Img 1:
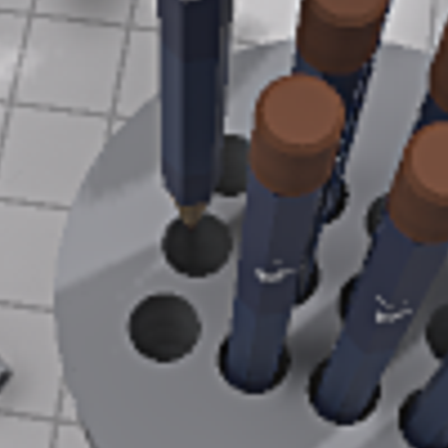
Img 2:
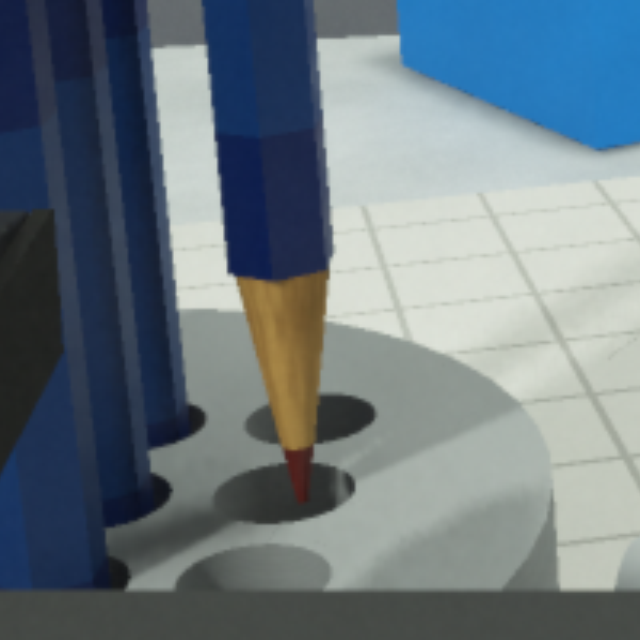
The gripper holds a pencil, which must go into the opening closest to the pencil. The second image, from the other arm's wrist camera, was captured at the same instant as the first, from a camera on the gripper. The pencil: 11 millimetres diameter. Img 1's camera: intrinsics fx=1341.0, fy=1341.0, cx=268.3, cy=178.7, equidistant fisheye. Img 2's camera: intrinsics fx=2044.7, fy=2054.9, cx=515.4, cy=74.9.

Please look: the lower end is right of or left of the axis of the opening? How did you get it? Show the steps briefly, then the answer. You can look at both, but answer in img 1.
Lower end at (190, 229), opening at (197, 244)
Gap along the axis ≈ 0.2 mm
Pushed straight in, it lands at (190, 229)
Its miss has a component of 6.5 px left
Scale that way ≈ 4.94 px/mm
Offset = 6.5 / 4.94 = 1.3 mm
Final answer: left
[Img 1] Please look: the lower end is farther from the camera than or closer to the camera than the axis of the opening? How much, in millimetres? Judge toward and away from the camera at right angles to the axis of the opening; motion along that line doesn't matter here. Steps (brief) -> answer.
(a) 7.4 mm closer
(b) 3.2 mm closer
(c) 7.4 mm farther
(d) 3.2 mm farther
Img 1: lower end at (190, 229), opening at (197, 244)
Img 2: lower end at (302, 501), opening at (284, 492)
Let g be the gap along the axis, d the offset away from img 1's camera, and s the offset to the right in img 1
s ≈ -1.3 mm
In img 1 it looks 3.0 mm out along the axis: 0.35 g + 0.94 d + 0.01 s = 3.0
In img 2 it looks -1.1 mm out along the axis: 0.91 g - 0.4 d - 0.06 s = -1.1
Solving: g = 0.1 mm, d = 3.2 mm
Final answer: d
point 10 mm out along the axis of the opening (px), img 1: (197, 226)
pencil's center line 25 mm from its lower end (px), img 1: (191, 180)
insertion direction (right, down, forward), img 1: [-0.06, 0.39, 0.92]
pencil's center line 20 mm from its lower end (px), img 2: (285, 308)
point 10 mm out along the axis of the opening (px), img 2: (275, 398)
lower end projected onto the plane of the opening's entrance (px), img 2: (303, 502)
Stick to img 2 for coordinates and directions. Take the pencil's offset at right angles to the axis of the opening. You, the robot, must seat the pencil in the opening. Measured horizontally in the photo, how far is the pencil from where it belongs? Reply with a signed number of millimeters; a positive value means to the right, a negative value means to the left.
+1.8 mm
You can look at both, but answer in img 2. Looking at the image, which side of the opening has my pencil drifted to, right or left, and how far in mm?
Right, 1.8 mm
